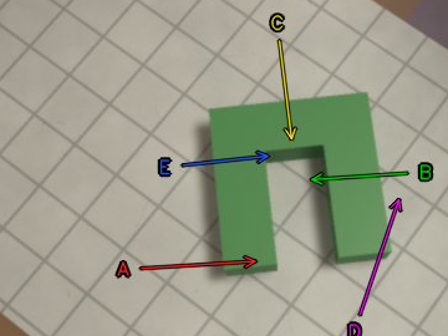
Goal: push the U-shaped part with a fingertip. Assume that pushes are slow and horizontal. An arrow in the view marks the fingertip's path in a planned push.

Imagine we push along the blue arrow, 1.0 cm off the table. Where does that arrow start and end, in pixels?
From (182, 165) to (267, 156)

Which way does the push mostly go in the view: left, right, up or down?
right

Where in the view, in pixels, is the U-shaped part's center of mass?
(296, 175)

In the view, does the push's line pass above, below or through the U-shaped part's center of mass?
Above it

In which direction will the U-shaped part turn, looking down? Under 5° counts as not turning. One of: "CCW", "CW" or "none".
CW
